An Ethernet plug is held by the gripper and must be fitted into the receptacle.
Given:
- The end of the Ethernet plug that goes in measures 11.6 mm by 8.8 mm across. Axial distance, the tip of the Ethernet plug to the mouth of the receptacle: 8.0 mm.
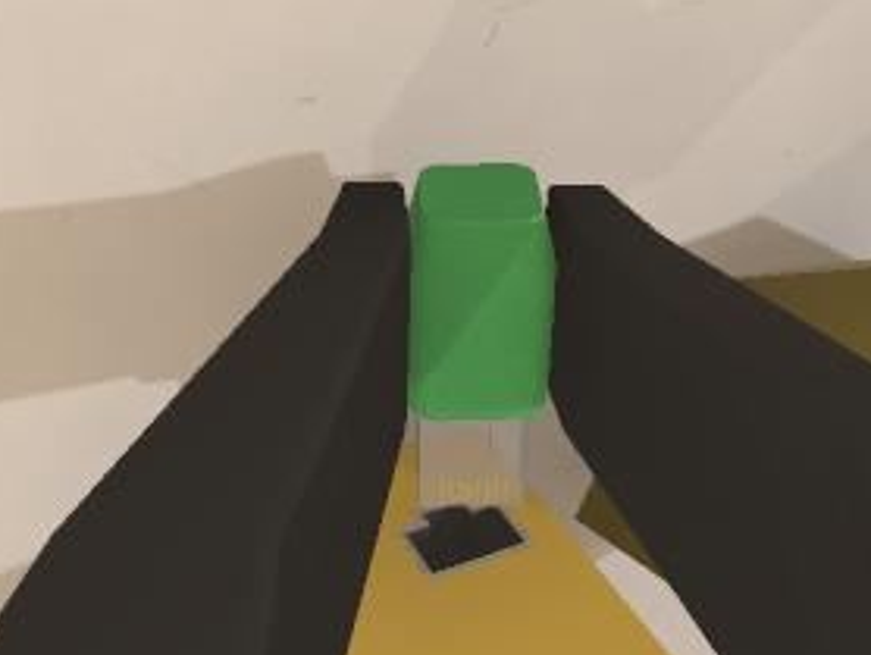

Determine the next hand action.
Tilt the Ethernet plug's rear end 2 degrees to the right, pivoting on its tip. Twist it 25 degrees anticlockwise, as seen from its rear end. Then slide it straight in.
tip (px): (469, 487)
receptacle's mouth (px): (465, 538)
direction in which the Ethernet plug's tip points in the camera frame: [0.02, 0.88, 0.48]
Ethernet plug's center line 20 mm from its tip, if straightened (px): (483, 345)
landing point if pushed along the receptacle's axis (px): (464, 538)
